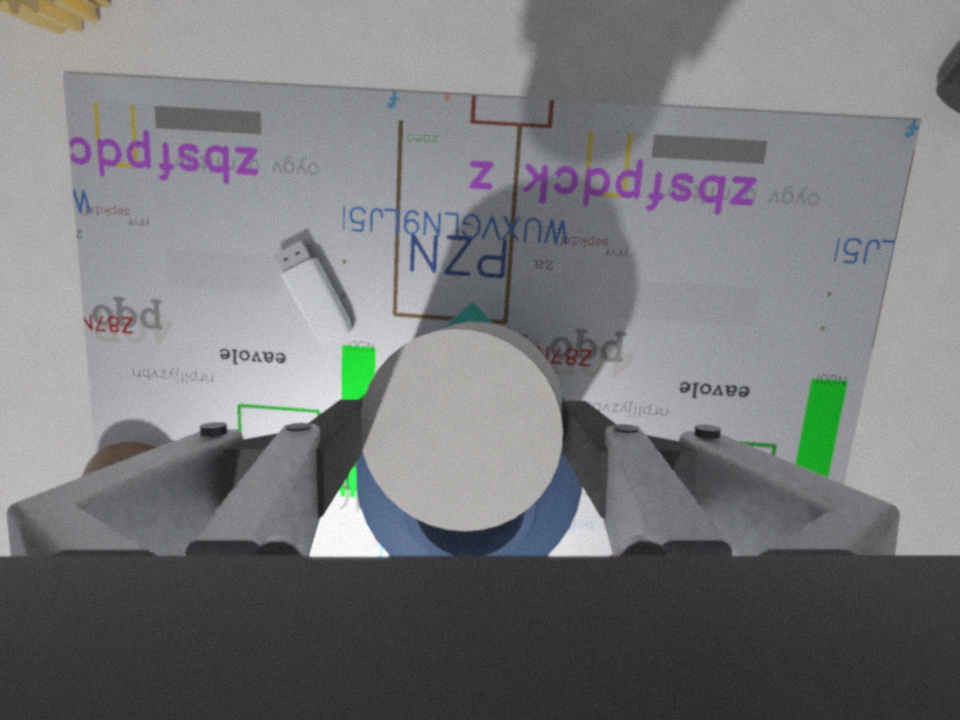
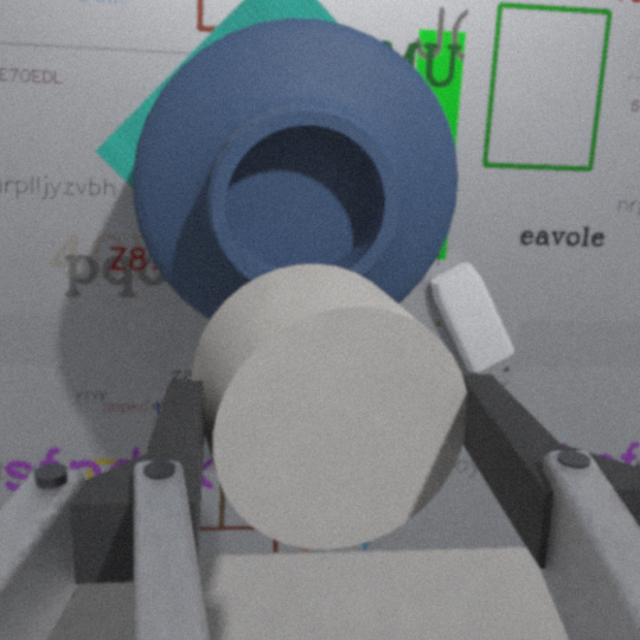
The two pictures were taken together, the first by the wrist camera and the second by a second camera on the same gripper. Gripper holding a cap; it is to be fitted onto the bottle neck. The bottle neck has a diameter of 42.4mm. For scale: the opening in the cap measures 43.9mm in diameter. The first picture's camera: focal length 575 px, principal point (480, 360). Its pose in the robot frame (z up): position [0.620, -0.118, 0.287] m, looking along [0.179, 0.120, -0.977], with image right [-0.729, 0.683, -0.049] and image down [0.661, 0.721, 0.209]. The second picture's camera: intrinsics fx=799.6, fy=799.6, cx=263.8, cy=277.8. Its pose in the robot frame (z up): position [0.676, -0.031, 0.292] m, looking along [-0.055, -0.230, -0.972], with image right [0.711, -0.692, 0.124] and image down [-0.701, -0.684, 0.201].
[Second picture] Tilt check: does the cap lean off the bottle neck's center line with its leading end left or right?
Left

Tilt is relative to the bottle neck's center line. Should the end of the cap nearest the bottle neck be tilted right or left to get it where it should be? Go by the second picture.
right

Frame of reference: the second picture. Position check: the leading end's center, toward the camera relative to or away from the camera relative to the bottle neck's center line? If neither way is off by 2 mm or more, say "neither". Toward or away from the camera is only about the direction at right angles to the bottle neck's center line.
Away

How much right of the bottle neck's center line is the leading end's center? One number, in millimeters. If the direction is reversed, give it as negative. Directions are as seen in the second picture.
-12.0

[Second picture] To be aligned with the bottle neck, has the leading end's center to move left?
No

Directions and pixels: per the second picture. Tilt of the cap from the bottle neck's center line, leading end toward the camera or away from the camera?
Toward

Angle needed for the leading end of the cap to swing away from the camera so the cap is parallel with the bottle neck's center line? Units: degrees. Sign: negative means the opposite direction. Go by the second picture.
+4
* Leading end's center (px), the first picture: (476, 407)
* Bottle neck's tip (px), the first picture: (470, 504)
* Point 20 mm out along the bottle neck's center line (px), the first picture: (471, 532)
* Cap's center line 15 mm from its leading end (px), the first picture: (467, 419)
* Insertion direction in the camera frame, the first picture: [-0.03, -0.14, 0.99]
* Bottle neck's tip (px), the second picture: (305, 206)
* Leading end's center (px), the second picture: (303, 372)
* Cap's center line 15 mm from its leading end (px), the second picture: (323, 402)
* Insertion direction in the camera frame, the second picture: [-0.05, -0.27, 0.96]
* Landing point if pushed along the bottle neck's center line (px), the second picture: (298, 351)
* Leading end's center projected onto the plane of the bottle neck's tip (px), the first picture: (475, 398)
